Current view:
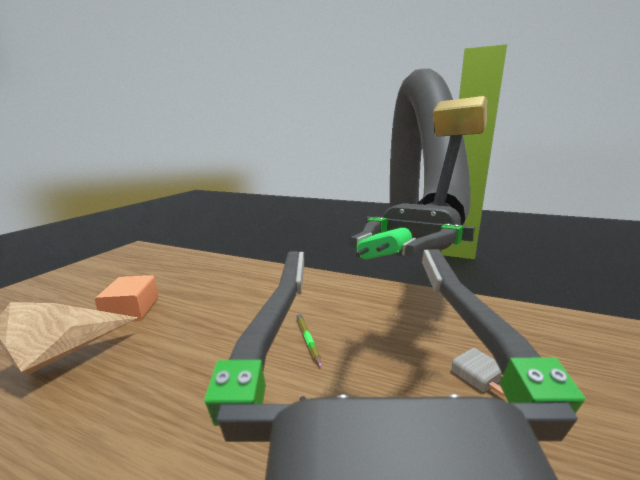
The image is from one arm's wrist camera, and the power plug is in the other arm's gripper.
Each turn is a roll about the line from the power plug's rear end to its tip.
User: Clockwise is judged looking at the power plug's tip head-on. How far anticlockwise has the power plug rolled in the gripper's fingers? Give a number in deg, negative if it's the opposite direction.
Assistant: 20

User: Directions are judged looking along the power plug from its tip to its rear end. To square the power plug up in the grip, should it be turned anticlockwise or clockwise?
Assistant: Clockwise

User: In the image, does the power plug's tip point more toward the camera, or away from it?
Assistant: Toward

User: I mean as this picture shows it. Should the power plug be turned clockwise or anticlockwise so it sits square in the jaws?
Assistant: Clockwise

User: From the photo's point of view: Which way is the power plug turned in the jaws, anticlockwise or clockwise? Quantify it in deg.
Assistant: 20 deg anticlockwise
